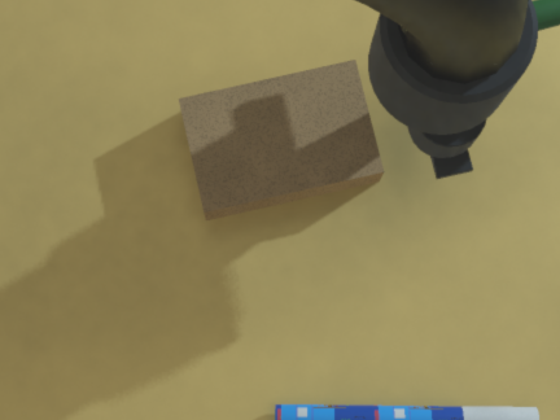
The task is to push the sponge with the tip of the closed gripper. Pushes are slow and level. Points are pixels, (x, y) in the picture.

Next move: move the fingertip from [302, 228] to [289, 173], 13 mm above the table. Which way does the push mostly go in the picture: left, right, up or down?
up

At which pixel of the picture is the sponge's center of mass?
[280, 140]

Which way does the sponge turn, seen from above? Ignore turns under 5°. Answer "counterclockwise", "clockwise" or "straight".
straight
